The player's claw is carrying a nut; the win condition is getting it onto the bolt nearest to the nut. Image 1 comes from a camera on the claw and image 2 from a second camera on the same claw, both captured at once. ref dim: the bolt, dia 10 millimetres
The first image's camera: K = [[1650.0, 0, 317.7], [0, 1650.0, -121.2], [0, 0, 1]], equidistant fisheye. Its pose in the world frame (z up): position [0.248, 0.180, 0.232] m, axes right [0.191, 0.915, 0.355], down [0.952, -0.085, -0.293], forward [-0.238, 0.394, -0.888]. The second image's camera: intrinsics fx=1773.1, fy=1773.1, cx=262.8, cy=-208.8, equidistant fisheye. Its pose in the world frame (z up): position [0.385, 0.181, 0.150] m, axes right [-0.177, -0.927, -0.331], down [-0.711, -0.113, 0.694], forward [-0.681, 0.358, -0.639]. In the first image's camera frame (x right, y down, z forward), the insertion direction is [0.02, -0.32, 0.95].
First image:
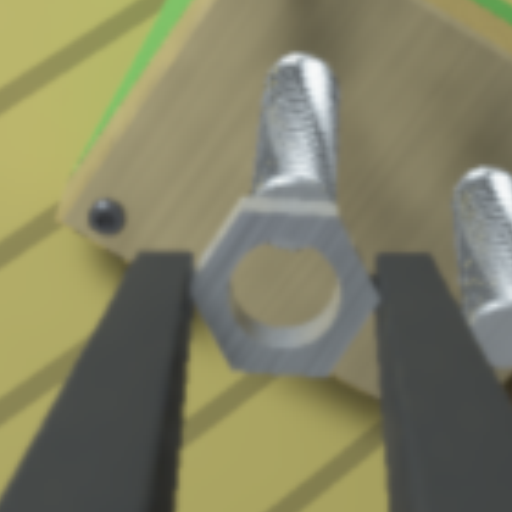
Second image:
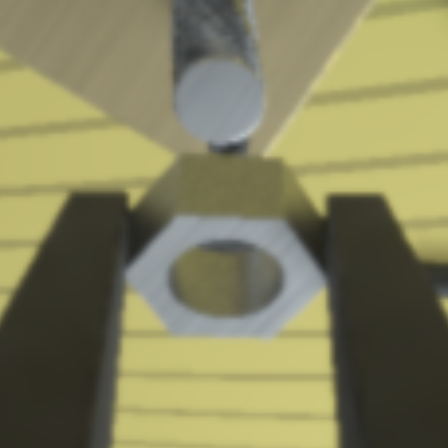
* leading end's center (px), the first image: [284, 276]
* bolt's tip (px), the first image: [292, 215]
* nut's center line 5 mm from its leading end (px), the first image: [284, 286]
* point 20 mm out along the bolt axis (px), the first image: [284, 314]
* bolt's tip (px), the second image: [219, 101]
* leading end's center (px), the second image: [226, 214]
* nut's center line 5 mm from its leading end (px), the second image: [226, 252]
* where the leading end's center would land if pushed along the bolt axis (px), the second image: [220, 138]
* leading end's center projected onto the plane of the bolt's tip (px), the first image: [291, 183]

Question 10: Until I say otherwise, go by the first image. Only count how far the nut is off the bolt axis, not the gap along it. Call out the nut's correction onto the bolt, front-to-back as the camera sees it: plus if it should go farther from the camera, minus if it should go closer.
+4.2 mm

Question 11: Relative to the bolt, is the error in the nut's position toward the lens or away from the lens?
Toward the lens

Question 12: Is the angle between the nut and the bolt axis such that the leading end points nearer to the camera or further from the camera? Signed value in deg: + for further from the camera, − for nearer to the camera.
+21

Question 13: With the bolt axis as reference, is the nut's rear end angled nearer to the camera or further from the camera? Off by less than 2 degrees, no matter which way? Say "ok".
nearer

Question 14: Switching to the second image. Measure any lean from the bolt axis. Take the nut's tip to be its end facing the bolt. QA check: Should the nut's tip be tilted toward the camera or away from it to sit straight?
The tip should be tilted 21° away from the camera.

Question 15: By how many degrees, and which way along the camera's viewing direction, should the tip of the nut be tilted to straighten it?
21° away from the camera
